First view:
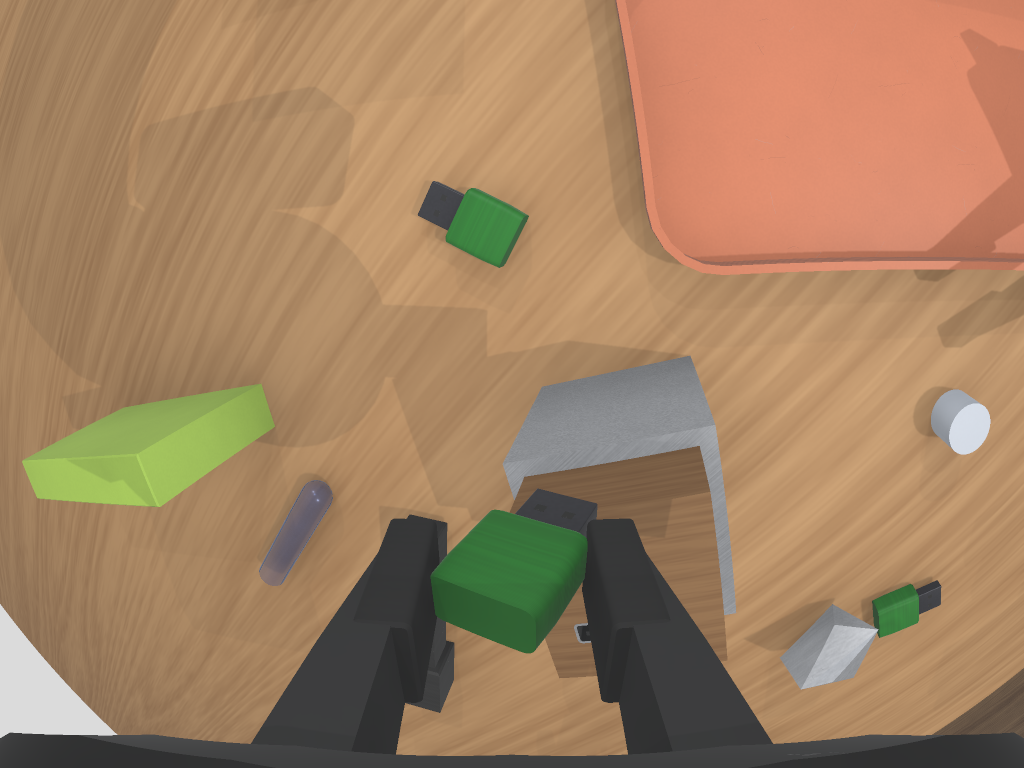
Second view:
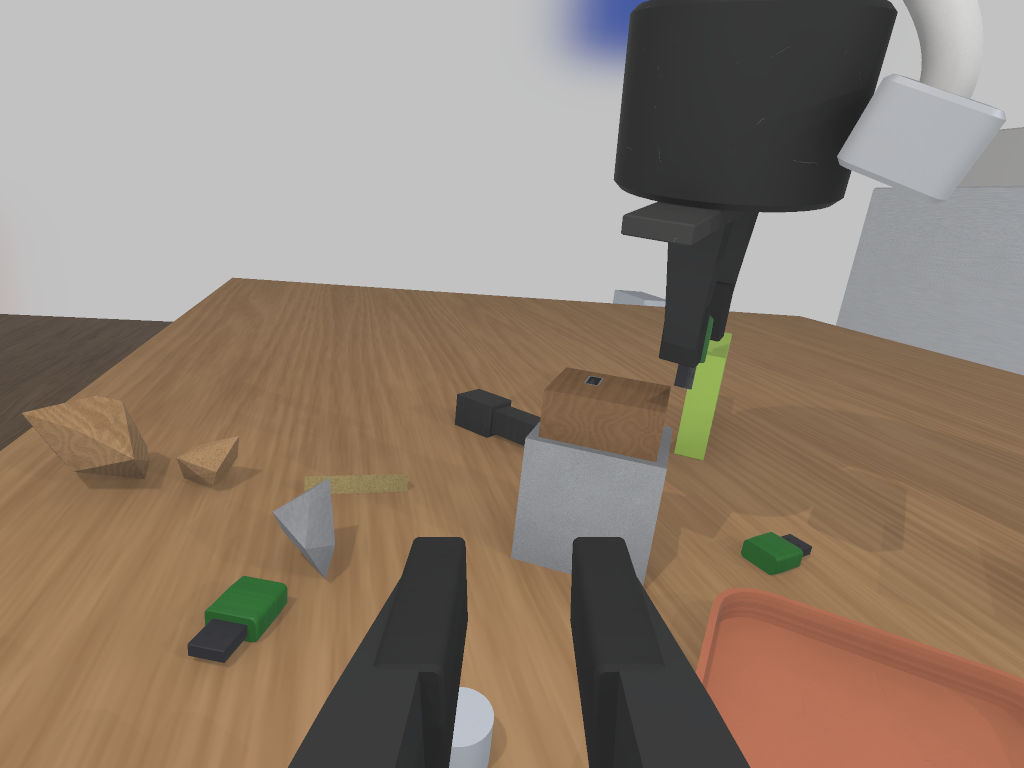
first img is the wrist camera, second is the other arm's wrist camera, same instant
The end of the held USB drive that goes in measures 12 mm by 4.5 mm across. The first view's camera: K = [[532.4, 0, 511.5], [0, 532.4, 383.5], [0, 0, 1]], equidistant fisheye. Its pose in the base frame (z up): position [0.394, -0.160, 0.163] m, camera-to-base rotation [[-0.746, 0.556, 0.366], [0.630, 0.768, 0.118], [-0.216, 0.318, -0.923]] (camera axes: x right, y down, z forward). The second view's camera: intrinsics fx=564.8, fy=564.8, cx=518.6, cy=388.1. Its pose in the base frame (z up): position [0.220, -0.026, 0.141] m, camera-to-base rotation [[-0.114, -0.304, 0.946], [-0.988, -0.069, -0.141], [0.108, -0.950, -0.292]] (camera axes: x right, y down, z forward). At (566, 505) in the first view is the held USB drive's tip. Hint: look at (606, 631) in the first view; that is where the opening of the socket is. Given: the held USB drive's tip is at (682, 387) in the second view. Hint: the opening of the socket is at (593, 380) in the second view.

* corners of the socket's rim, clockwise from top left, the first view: (576, 626), (632, 620), (635, 636), (580, 641)
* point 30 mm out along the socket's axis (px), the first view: (591, 740)
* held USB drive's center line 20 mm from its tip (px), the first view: (515, 570)
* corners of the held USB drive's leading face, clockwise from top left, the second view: (673, 385), (684, 387), (691, 389), (681, 387)
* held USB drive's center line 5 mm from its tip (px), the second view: (685, 375)
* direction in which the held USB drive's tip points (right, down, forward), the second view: [-0.21, 0.98, 0.03]
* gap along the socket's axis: 4.0 mm
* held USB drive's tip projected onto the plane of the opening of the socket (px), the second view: (680, 396)
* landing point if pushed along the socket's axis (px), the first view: (569, 494)
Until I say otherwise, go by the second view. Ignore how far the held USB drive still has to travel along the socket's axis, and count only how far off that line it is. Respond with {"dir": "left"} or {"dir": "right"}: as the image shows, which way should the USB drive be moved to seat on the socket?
{"dir": "left"}
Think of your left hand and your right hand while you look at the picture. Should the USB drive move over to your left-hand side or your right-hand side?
It should move over to the left-hand side.
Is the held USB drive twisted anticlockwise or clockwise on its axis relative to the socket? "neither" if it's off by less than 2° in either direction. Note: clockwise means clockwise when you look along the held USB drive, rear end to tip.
clockwise
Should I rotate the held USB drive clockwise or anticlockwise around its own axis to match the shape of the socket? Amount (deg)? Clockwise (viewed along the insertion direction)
16° anticlockwise
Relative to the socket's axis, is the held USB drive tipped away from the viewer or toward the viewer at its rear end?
away
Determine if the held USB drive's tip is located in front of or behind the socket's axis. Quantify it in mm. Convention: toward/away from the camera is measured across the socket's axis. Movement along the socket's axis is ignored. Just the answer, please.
2.1 mm in front
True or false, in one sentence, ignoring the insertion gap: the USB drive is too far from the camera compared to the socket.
False, it is not too far from the camera.
